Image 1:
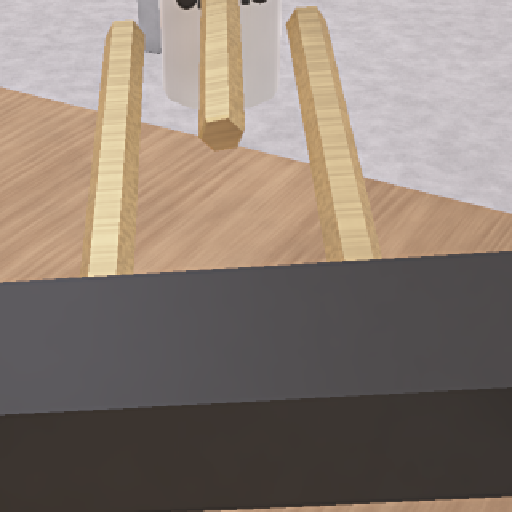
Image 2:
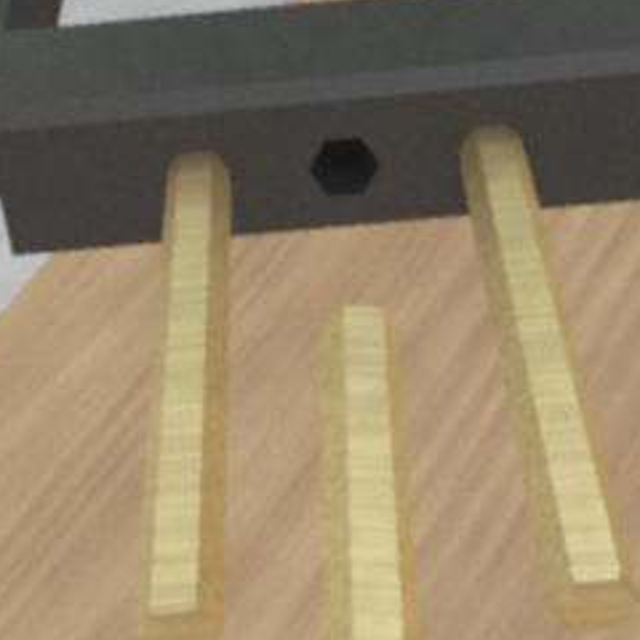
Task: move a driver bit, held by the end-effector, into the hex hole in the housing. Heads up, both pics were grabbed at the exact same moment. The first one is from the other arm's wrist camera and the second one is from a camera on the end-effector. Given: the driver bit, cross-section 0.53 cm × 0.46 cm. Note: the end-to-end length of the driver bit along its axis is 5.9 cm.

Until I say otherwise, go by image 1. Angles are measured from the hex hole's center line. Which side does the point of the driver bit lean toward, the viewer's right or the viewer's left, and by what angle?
The viewer's left, 2°
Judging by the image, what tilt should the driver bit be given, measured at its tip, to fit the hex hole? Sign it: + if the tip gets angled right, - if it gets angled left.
2°
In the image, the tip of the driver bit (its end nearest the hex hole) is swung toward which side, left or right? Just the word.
left
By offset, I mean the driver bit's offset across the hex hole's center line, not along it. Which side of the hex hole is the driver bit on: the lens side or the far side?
the lens side
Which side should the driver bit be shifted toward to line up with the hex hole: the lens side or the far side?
the far side
